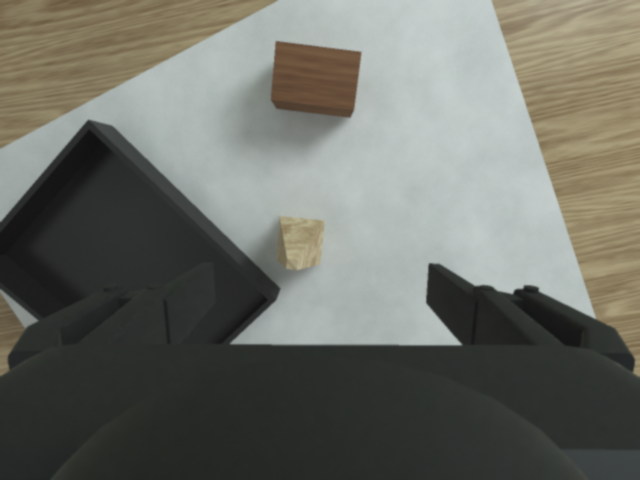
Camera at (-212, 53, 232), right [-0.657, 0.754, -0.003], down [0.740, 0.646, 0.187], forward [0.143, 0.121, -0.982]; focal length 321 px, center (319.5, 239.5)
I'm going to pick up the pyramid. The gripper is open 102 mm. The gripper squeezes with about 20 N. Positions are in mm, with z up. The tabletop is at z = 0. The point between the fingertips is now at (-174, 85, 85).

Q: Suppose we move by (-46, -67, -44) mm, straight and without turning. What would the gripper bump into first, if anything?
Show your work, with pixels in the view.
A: Path of the gripper's tip: (320, 283) to (284, 126)
Height above the table: 85 mm to 40 mm
Nothing is in the way.
Answer: Nothing
